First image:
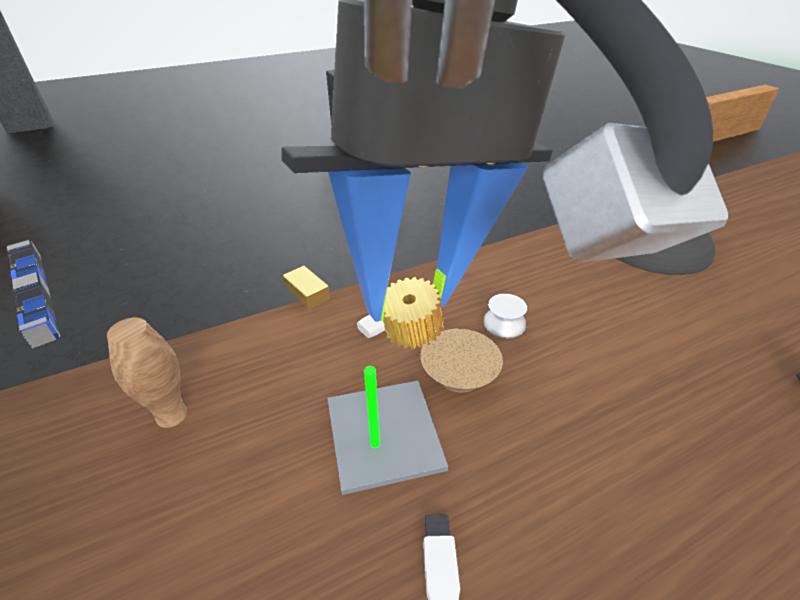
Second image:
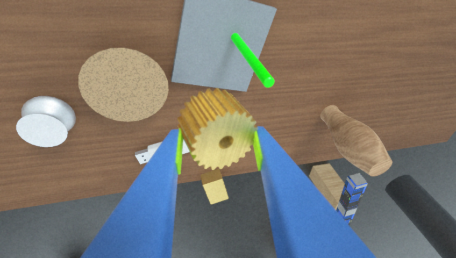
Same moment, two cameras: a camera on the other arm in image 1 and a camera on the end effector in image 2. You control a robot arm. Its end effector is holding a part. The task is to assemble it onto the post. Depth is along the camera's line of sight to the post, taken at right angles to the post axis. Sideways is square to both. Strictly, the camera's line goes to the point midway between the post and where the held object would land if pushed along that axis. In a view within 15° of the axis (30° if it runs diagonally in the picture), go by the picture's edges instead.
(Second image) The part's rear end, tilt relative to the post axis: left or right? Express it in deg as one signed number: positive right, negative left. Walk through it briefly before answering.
Leading end at (208, 117)
20 mm back along its center line: (225, 141)
If it were straight, that would be at (217, 144)
The difference has a component of 8.1 px right
At about 2.27 px/mm, that's 8.1 / 2.27 = 3.6 mm
Its rear end leans asin(3.6 / 20) = 10° that way, so its leading end points left
So: 10
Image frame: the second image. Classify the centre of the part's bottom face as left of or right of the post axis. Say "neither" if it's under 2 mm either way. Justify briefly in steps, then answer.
Leading end at (208, 117), post at (269, 83)
Gap along the axis ≈ 5.9 mm
Pushed straight on, it lands at (206, 110)
Its miss has a component of 68.3 px left
Scale that way ≈ 1.98 px/mm
Offset = 68.3 / 1.98 = 34.5 mm
So: Left
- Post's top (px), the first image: (369, 369)
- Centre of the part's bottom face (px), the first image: (414, 325)
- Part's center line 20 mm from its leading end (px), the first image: (409, 300)
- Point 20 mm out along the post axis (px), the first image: (367, 341)
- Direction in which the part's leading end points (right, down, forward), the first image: [0.15, 0.68, 0.72]
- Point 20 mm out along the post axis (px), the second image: (285, 104)
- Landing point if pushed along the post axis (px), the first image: (414, 333)
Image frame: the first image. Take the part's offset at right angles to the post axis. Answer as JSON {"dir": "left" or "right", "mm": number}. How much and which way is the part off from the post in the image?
{"dir": "right", "mm": 23.8}
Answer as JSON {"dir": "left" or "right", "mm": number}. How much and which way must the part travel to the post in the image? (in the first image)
{"dir": "left", "mm": 23.8}
